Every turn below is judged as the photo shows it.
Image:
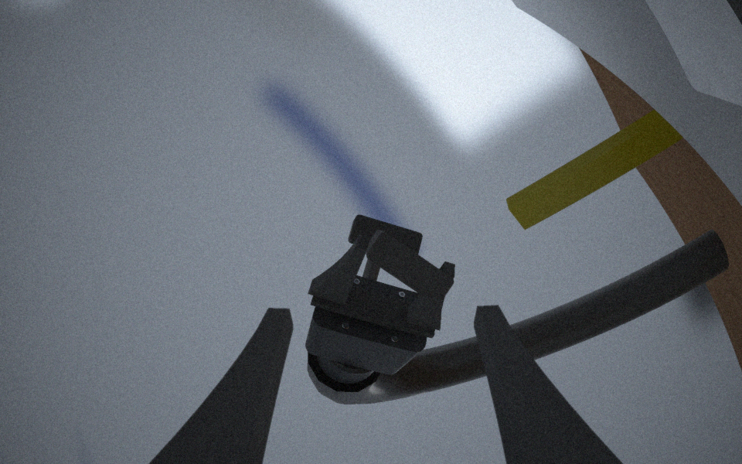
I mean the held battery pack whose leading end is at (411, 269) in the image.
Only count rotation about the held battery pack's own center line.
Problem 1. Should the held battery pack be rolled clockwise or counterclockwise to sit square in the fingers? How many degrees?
17° counterclockwise

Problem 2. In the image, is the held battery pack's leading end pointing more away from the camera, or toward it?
Toward

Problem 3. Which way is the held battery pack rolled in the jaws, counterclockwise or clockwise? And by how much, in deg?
17° clockwise
